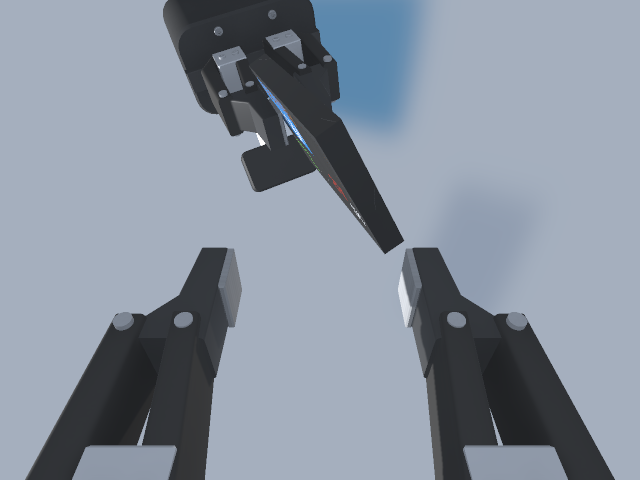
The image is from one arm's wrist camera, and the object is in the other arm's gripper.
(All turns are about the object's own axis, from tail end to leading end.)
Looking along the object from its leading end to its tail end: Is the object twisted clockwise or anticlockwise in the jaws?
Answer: Anticlockwise
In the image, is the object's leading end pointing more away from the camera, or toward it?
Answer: Toward
